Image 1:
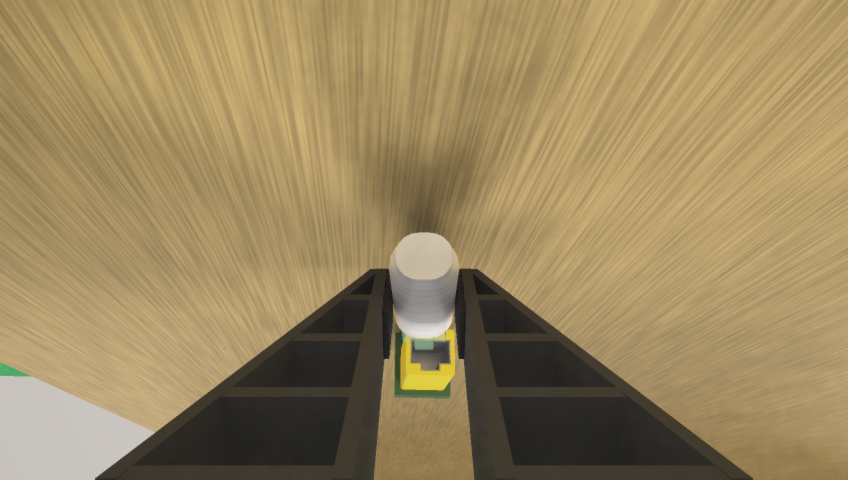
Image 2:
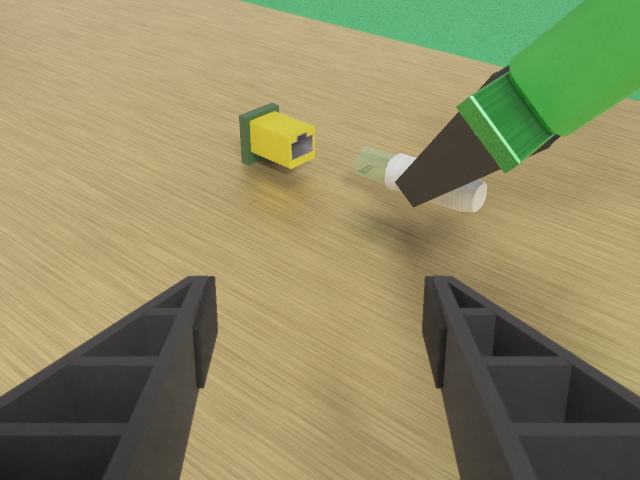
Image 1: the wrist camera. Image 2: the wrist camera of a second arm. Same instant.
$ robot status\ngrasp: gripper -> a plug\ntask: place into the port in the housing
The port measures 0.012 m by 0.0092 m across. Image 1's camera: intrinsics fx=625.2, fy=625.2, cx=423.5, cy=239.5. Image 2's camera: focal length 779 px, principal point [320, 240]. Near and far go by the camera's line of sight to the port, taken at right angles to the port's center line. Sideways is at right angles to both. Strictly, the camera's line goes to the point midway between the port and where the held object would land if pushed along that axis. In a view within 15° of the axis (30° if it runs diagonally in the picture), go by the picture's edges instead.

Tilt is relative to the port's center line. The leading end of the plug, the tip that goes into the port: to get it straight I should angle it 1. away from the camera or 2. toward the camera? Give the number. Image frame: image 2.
1
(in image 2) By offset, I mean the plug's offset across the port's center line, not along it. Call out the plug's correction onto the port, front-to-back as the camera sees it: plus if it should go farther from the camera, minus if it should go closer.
-4 mm
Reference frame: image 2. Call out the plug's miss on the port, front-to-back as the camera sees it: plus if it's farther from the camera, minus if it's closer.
+4 mm
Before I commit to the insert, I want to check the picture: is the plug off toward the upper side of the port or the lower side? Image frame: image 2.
It's off toward the upper side in the picture.
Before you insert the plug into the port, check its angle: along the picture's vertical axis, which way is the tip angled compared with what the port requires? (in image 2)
Down
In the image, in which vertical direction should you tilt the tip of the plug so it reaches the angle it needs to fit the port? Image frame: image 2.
Up
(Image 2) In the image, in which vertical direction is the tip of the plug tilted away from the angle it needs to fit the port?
Down
